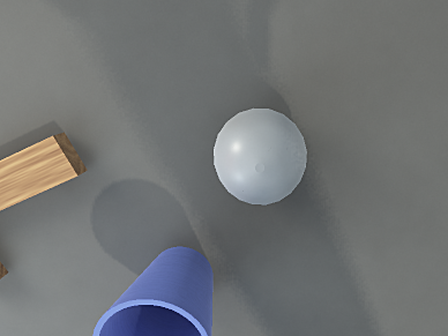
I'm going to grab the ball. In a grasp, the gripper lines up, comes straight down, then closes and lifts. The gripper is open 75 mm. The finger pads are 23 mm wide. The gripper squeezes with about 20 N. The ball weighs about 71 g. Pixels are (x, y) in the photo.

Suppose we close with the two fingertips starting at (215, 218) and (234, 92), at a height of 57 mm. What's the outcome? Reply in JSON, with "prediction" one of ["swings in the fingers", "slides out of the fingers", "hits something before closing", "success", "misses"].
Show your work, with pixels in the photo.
Way in: clear.
The fingers overlap it by 2 mm from their tips.
They meet a corner or a slope.
That's too steep for friction to hold.
Answer: {"prediction": "slides out of the fingers"}
